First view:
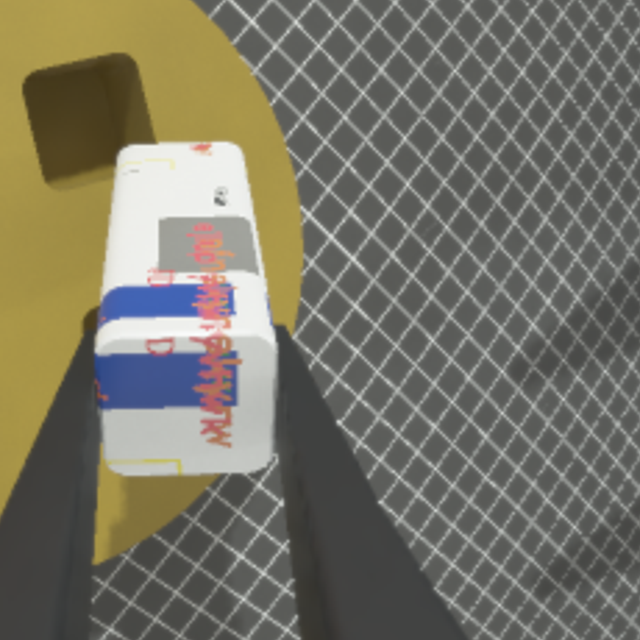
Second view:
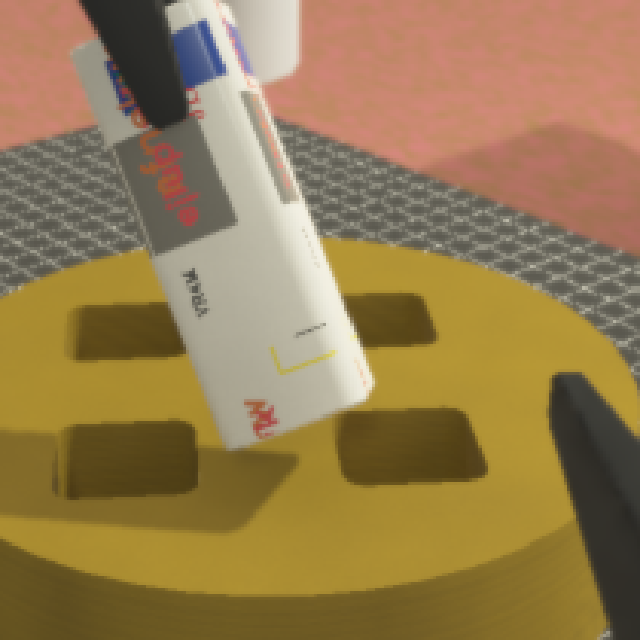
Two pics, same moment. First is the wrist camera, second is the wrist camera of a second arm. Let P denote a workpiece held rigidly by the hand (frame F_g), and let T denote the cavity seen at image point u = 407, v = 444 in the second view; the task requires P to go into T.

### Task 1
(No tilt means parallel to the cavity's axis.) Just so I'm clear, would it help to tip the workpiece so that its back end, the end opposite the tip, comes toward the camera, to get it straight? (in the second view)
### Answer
Yes
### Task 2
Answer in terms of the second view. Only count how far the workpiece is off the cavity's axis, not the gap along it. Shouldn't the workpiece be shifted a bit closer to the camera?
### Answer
No
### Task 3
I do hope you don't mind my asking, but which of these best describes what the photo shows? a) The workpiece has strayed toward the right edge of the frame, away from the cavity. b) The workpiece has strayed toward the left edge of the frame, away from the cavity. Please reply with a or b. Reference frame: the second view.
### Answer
b
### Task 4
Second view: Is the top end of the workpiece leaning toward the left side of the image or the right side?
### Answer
Left side
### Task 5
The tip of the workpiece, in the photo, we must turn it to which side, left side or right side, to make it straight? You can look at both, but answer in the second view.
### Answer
left
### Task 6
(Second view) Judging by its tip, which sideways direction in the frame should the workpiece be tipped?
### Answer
Left
